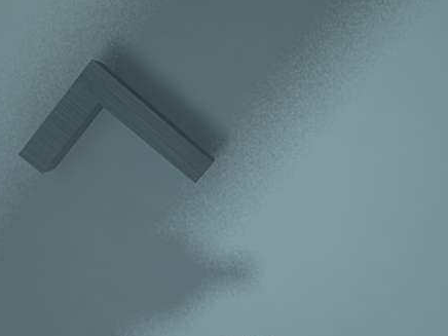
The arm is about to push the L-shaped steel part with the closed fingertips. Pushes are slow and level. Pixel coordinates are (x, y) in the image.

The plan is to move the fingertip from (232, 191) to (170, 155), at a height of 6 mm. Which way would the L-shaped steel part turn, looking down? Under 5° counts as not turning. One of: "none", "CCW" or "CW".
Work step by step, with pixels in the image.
In the image, it goes mostly left.
The center of mass is at (116, 124).
The push's line passes through the center of mass.
Pushing left, through the center of mass, slides it with almost no turn.
Answer: none
